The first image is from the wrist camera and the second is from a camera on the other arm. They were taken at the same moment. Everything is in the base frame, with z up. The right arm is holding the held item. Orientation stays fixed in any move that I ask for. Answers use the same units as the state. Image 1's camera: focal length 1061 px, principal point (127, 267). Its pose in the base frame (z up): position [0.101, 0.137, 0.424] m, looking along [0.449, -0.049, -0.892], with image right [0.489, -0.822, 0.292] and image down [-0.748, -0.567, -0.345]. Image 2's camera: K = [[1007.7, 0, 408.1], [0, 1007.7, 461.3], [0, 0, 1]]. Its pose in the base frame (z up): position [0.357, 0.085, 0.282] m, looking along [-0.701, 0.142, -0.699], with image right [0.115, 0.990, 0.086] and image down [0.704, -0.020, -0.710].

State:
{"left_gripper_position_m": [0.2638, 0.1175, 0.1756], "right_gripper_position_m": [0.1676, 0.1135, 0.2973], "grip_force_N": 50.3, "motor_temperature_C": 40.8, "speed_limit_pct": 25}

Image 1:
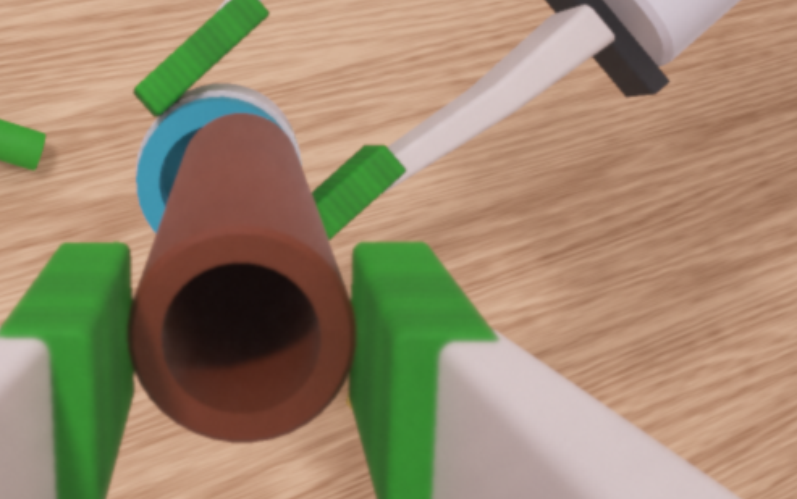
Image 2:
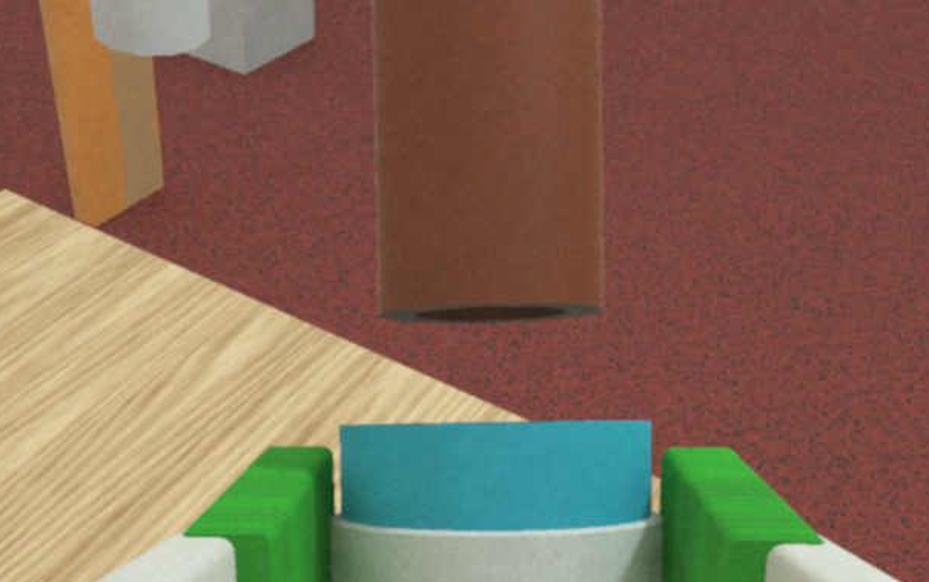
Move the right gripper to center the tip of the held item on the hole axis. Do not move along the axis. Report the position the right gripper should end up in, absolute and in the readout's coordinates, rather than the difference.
[0.1617, 0.1156, 0.2919]
